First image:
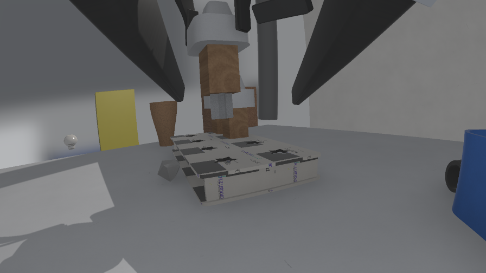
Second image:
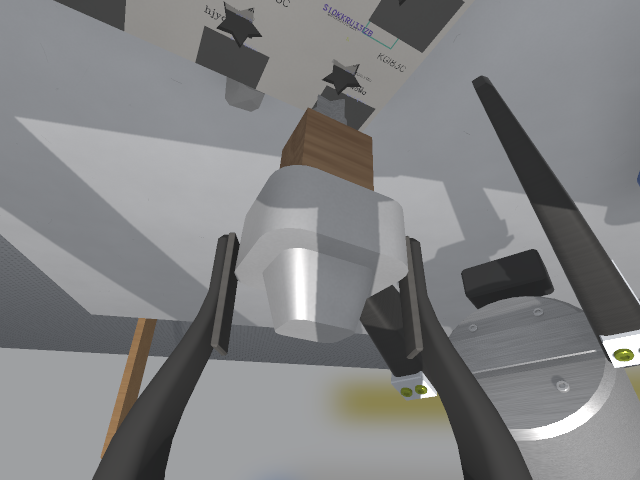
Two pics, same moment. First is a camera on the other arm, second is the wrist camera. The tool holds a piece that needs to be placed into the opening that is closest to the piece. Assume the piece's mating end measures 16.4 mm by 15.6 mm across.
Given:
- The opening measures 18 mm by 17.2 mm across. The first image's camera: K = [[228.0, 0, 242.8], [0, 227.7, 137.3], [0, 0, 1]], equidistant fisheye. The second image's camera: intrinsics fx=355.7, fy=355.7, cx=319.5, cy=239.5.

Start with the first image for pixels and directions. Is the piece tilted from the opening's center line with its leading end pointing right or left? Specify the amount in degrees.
1° right
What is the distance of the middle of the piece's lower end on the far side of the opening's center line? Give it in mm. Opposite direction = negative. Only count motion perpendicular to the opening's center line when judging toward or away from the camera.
9
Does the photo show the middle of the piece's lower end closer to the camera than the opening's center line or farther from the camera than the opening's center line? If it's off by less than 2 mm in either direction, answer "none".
farther
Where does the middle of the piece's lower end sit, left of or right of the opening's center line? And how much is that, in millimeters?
1 mm left
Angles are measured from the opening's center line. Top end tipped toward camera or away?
away
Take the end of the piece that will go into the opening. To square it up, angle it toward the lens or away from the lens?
Away from the lens
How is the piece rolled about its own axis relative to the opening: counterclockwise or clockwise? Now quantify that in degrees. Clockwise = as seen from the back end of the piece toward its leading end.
1° counterclockwise
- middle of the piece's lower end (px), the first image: x=221, y=118
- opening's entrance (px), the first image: x=225, y=159
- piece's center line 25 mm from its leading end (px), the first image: x=219, y=83
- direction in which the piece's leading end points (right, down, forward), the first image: [0.07, 0.99, 0.12]
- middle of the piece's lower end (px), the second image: x=328, y=111
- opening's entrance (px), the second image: x=342, y=77
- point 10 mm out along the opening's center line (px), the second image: x=343, y=92
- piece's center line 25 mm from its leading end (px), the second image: x=325, y=158
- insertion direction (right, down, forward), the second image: [0.02, -0.87, 0.50]
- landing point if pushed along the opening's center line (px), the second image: x=328, y=65
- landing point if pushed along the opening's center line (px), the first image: x=224, y=157
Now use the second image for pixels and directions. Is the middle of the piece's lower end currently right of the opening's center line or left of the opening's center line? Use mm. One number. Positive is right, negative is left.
-6
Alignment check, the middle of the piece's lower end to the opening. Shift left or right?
right
